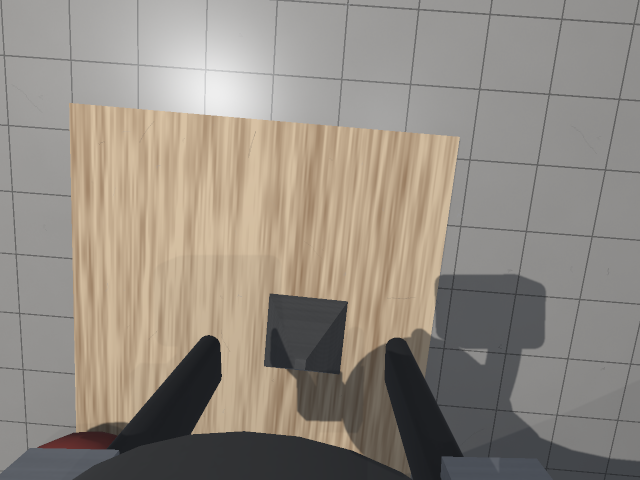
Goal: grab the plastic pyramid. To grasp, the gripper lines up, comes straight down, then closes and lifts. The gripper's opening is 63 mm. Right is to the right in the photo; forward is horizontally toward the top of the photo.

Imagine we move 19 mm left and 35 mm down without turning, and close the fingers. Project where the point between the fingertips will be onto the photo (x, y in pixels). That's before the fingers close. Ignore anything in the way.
(268, 326)

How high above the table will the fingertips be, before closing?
24 mm

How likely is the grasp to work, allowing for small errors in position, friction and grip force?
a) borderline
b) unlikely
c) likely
b

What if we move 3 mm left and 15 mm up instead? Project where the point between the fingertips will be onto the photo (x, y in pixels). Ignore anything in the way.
(288, 385)

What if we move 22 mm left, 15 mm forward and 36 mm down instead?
(262, 296)

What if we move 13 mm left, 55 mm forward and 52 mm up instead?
(222, 240)

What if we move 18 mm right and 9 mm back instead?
(349, 384)

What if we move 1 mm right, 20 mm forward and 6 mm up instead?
(303, 317)

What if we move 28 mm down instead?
(307, 332)

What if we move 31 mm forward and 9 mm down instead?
(304, 276)

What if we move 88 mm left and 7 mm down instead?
(90, 350)
